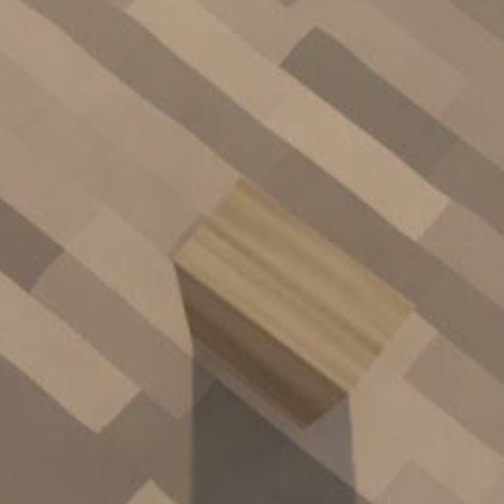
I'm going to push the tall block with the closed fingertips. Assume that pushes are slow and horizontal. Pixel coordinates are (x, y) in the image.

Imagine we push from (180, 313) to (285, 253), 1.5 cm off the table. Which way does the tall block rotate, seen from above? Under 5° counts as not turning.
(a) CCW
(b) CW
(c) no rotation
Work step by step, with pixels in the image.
In the image, it goes mostly right.
The center of mass is at (279, 329). Projected to the push's height, it's at (271, 352).
The push's line passes above the center of mass.
Pushing right, above the center of mass, turns it clockwise.
Answer: b
